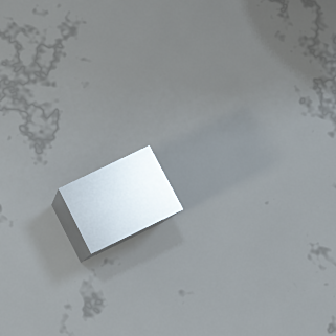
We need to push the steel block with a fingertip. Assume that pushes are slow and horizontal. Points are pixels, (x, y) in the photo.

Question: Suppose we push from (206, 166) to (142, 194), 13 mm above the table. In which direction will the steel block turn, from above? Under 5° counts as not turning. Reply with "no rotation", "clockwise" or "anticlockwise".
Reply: no rotation

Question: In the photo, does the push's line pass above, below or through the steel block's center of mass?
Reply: Through it

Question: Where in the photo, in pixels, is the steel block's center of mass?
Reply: (113, 207)

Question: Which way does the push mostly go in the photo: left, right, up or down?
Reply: left
